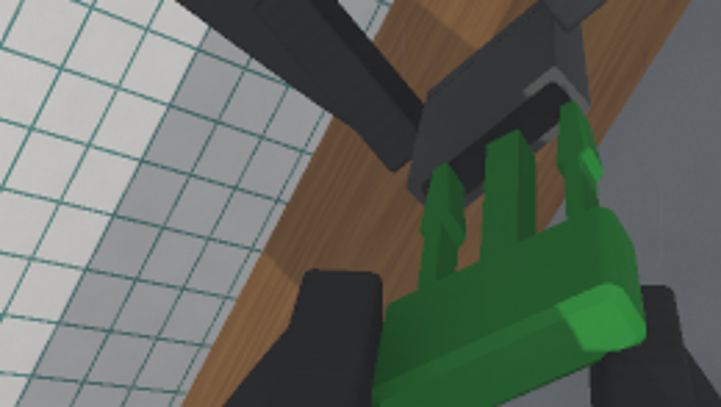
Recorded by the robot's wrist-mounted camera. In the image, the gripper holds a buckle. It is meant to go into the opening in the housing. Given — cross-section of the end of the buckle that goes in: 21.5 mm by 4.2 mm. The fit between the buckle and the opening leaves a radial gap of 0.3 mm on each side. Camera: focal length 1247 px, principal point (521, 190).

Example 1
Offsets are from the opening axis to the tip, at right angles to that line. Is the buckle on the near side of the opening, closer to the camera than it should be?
Yes
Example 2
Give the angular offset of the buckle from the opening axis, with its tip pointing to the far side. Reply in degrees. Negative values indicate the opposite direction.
-4
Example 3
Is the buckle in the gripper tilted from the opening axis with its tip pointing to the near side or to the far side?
Near side
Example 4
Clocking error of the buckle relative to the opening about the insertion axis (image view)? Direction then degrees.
CW 12 deg
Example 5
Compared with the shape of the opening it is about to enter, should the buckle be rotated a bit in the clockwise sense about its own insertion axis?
No
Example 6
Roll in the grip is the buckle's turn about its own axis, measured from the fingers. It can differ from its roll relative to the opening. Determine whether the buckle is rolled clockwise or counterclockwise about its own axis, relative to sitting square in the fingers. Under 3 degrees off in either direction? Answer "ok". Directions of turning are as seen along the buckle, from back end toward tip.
Counterclockwise
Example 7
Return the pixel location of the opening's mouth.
(497, 147)
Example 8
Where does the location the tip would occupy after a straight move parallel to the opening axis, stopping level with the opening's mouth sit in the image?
(512, 132)
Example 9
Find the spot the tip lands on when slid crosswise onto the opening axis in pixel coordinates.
(495, 164)
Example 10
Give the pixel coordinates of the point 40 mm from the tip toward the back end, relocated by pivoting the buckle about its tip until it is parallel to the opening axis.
(504, 319)
